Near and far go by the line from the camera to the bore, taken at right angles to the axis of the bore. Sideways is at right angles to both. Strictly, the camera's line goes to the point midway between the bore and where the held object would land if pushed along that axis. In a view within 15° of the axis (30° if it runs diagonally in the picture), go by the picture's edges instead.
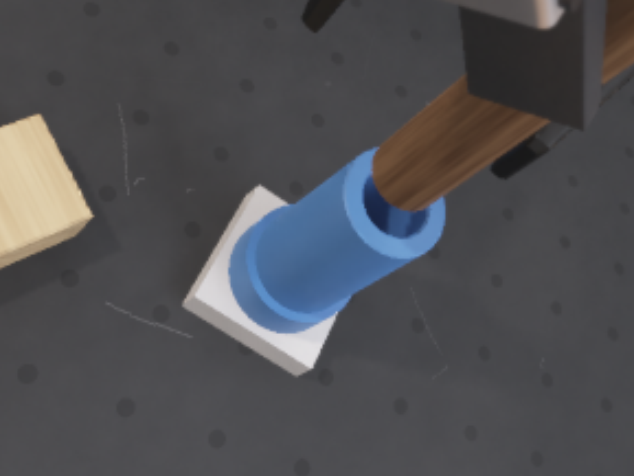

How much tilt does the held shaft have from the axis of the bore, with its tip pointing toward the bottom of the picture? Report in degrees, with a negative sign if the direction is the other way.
1.8
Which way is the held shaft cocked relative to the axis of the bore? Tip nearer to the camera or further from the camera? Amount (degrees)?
Further, 3.0°
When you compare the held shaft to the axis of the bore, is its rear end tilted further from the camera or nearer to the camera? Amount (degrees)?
Nearer, 3.0°
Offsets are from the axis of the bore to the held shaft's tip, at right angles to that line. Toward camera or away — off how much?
6.7 mm toward the camera.
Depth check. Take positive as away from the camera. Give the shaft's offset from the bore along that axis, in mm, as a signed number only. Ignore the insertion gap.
-6.7
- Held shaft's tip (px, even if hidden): (402, 177)
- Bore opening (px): (396, 200)
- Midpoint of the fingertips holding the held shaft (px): (561, 55)
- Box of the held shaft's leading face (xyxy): [375, 149, 429, 205]
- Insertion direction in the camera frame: [-0.58, 0.44, 0.69]
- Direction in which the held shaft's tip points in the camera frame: [-0.53, 0.45, 0.72]
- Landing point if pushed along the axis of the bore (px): (364, 203)
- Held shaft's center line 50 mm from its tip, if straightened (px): (570, 62)
